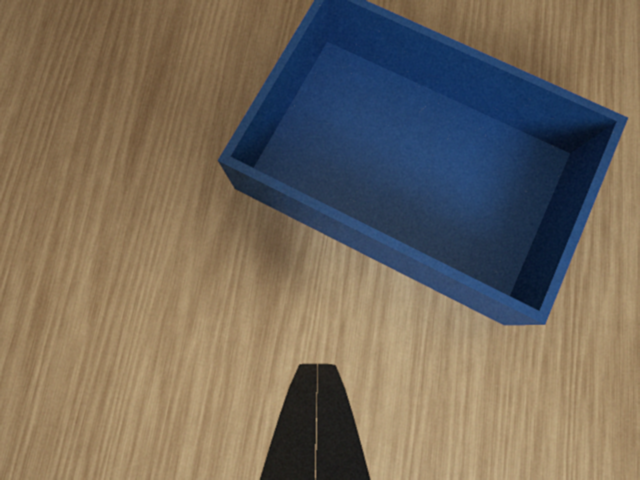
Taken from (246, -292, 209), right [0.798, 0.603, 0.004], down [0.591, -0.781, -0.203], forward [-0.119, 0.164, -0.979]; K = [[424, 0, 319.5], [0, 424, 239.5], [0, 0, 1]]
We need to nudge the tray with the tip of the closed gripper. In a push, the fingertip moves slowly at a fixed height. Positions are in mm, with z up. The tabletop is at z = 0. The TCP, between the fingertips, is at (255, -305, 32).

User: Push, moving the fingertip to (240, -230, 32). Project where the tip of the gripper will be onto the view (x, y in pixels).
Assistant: (393, 201)

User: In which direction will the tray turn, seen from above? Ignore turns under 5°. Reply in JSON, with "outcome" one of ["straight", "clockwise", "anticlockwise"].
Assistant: {"outcome": "straight"}
